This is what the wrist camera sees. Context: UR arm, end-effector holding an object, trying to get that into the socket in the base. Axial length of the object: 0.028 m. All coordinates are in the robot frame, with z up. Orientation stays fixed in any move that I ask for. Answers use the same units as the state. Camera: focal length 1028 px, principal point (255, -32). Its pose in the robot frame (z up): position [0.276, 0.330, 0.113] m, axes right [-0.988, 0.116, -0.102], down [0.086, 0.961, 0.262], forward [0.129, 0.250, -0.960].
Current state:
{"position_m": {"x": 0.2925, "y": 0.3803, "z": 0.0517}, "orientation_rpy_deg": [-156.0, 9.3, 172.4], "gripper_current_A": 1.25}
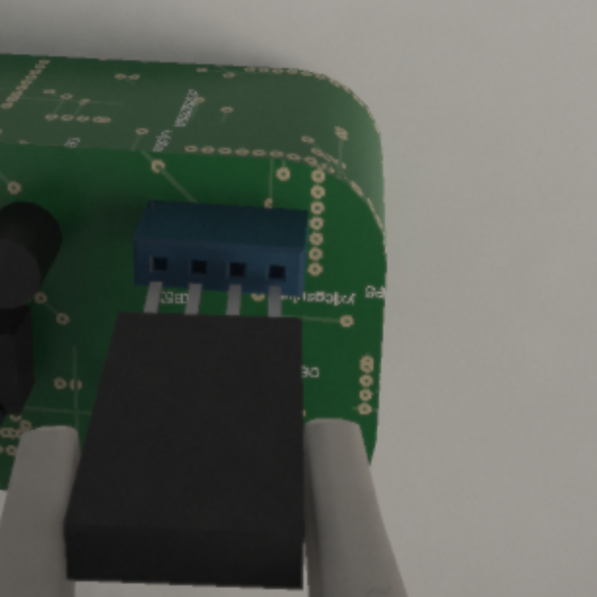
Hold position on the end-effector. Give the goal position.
{"x": 0.2925, "y": 0.3803, "z": 0.0517}
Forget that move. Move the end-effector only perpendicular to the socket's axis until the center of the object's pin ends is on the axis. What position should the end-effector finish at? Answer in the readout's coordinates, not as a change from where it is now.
{"x": 0.2925, "y": 0.3794, "z": 0.0517}
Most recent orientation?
[-156.0, 9.3, 172.4]
